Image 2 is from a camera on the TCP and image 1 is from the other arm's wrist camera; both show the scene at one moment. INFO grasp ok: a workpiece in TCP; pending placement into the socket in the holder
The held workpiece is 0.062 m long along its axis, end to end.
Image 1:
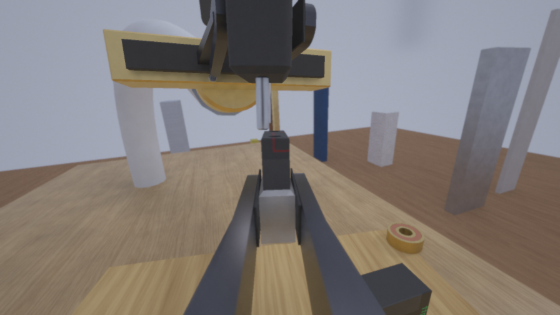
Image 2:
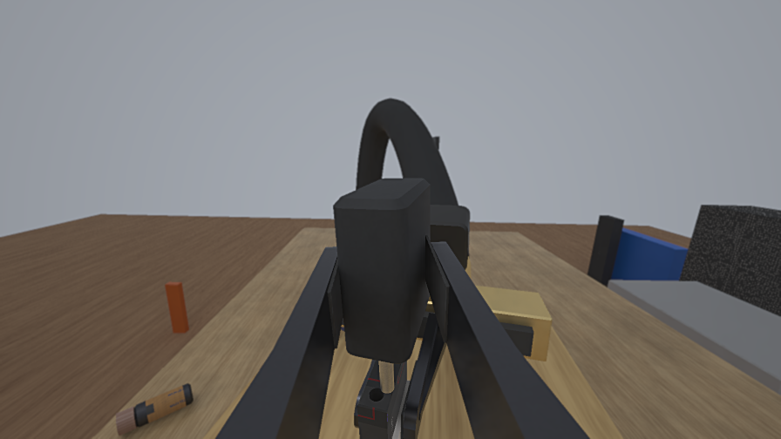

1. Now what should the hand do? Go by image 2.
Tilt the workpiece's rear end 3 degrees closer to the camera, pivoting on its tip. Shift the workpiece 3.8 mm left and 1.1 mm farther from the camera. Then push it straight in.

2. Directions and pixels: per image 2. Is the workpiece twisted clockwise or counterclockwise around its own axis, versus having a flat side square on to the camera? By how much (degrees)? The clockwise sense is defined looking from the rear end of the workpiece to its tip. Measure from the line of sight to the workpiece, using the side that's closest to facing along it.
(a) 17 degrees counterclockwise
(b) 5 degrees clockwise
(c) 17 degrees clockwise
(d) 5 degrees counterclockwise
c

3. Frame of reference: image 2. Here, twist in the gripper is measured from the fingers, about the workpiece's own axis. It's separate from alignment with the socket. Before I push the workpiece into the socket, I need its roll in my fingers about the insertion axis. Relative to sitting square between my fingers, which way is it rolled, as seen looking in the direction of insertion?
Clockwise

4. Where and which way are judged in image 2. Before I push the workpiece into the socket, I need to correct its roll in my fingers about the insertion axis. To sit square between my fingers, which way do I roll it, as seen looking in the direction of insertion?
Counterclockwise
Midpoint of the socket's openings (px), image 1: (274, 133)
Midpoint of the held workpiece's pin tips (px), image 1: (264, 126)
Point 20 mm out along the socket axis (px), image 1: (273, 80)
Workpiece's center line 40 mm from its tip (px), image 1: (262, 10)
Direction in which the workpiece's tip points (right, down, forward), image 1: [0.00, 0.96, 0.26]
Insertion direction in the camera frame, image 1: [0.03, 0.98, 0.22]
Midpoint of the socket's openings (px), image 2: (384, 370)
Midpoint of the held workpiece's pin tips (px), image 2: (395, 366)
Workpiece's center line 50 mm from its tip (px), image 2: (390, 226)
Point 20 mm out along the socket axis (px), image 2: (383, 323)
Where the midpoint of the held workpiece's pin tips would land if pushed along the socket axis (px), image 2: (395, 373)
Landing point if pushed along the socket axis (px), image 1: (264, 133)

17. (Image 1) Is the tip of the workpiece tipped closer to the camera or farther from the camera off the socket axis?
Farther
